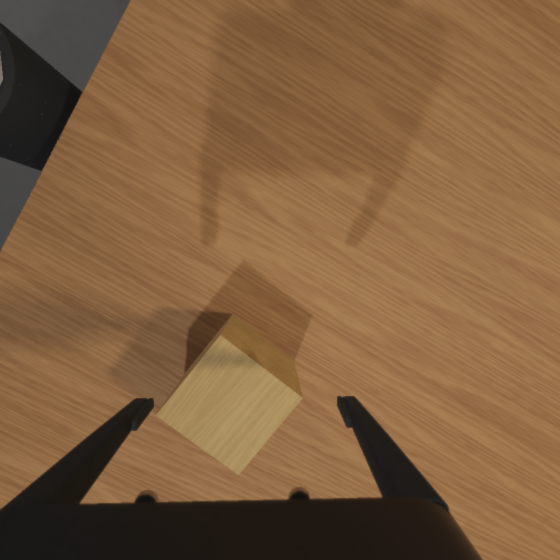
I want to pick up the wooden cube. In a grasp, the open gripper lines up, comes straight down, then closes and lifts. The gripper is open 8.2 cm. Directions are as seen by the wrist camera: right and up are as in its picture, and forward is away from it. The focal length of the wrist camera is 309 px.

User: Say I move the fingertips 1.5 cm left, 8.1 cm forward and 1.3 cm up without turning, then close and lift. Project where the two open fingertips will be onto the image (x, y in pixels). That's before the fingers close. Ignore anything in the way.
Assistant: (180, 338) and (295, 338)

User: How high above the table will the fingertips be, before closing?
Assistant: 2.3 cm

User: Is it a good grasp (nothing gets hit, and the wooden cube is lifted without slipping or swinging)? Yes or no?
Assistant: No

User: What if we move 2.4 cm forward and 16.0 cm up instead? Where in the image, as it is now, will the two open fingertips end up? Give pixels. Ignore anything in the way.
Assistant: (172, 78) and (328, 82)

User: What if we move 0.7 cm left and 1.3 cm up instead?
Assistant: (139, 374) and (321, 372)

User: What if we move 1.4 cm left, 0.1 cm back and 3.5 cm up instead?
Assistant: (121, 323) and (305, 323)

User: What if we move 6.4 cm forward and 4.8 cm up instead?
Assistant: (193, 289) and (318, 290)

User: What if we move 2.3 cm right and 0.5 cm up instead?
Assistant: (206, 390) and (387, 389)

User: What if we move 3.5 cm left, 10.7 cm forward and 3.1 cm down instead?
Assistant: (164, 388) and (268, 387)

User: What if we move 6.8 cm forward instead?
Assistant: (195, 362) and (318, 361)
